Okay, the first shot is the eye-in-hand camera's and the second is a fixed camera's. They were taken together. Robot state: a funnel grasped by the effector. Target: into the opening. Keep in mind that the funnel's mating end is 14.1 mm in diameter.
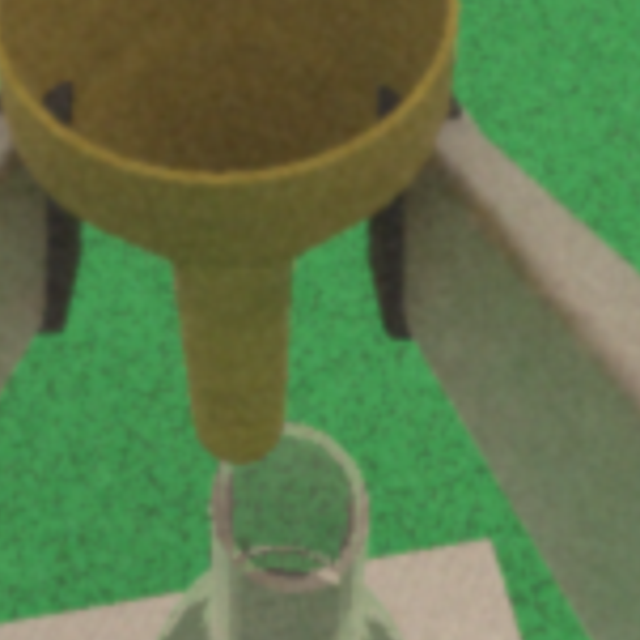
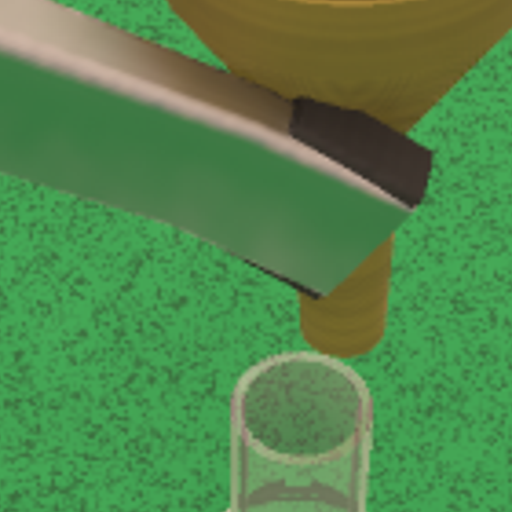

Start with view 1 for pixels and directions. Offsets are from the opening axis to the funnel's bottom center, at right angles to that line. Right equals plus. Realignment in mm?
6 mm

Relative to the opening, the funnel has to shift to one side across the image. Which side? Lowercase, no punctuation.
right

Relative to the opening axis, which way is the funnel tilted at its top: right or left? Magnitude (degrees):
Left, 1 deg

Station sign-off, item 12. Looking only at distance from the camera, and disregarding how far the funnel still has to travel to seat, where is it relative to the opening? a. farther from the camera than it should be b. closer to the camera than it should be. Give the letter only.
a

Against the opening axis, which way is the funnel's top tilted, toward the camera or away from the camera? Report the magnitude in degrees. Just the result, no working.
Toward, 2 deg

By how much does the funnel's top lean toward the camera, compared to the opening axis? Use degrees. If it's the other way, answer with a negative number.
+2
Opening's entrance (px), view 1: (289, 503)
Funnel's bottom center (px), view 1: (238, 415)
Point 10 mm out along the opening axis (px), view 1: (291, 456)
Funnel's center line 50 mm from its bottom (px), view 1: (227, 142)
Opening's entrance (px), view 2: (301, 407)
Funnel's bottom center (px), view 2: (342, 325)
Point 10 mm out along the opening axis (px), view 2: (303, 361)
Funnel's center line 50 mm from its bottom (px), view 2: (348, 37)
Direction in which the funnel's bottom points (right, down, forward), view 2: [0.04, 0.60, 0.80]
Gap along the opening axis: 11 mm
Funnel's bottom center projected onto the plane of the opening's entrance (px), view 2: (339, 377)
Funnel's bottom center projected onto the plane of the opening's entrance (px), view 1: (238, 467)

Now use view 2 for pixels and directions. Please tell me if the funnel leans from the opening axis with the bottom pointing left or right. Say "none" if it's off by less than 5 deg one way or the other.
none

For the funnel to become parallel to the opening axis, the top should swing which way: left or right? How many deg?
Right, 1 deg

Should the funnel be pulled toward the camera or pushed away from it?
pulled
